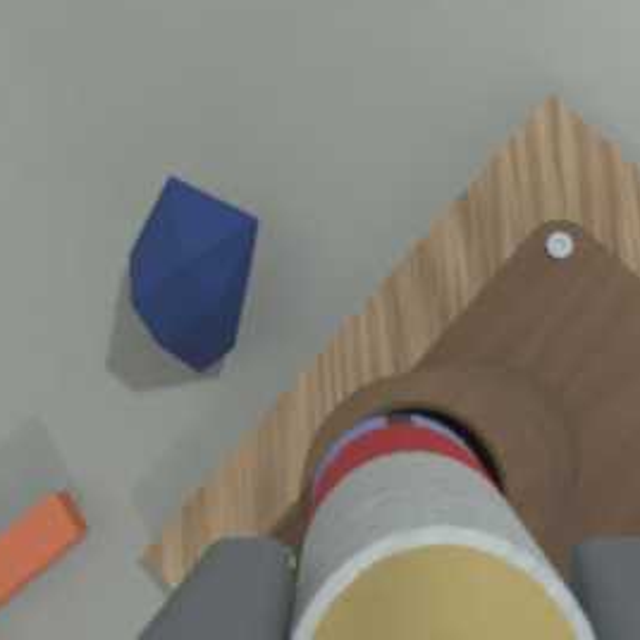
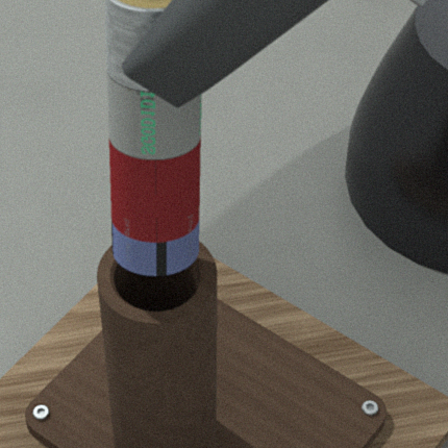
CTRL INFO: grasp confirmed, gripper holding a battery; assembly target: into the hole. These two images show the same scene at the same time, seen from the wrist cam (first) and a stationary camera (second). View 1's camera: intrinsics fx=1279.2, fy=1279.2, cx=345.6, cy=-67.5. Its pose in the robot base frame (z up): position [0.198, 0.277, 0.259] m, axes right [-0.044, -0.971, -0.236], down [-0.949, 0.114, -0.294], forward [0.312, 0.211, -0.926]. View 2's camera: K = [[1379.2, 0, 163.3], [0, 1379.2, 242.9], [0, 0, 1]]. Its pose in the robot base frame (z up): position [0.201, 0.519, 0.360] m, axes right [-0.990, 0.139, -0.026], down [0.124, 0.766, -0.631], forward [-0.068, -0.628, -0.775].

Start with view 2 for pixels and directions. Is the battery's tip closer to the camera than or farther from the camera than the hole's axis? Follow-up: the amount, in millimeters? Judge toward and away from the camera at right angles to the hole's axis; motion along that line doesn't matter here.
0.0 mm
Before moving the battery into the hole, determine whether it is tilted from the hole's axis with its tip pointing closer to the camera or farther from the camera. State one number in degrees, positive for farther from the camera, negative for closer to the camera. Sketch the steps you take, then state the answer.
If it were straight, the battery would be seen about 39° from end-on
It's seen about 53° from end-on
Its rear end leans 53 - 39 = 14° farther from the camera, so its tip points closer to the camera
Answer: -14
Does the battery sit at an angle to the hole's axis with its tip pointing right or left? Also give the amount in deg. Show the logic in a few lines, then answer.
Tip at (155, 250)
50 mm back along its center line: (154, 69)
If it were straight, that would be at (148, 103)
The difference has a component of 7.8 px right
At about 4.61 px/mm, that's 7.8 / 4.61 = 1.7 mm
Its rear end leans asin(1.7 / 50) = 2° that way, so its tip points left
Answer: 2° left
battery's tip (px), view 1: (400, 510)
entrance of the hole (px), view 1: (416, 500)
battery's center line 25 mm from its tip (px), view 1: (410, 555)
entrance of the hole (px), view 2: (156, 274)
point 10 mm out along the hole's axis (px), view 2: (155, 249)
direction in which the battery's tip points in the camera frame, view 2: [0.00, 0.80, 0.60]
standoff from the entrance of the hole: 9.6 mm
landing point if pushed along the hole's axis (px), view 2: (156, 274)
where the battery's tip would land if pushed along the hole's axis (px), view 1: (415, 500)
